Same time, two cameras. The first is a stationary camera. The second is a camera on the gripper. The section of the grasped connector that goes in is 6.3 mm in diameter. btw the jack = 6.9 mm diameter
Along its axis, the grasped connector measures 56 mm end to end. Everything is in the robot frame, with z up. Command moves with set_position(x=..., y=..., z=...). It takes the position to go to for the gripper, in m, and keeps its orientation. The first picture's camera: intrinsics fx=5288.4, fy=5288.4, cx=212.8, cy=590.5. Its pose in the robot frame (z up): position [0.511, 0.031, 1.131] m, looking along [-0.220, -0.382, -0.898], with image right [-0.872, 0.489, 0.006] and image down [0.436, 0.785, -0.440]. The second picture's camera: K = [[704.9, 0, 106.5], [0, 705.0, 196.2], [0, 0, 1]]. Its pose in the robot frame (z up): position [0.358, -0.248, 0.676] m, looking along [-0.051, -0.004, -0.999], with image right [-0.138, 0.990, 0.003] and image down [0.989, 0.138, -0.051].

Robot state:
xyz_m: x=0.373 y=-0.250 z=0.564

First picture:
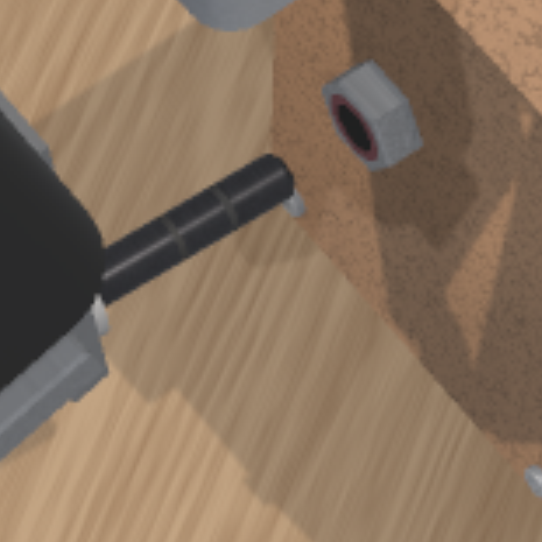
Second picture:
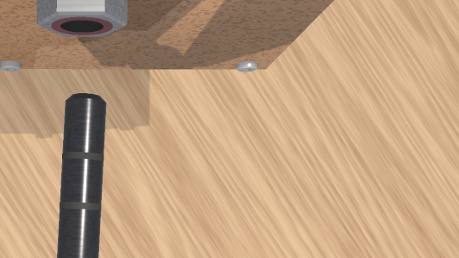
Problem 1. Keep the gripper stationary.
set_position(x=0.373, y=-0.250, z=0.564)
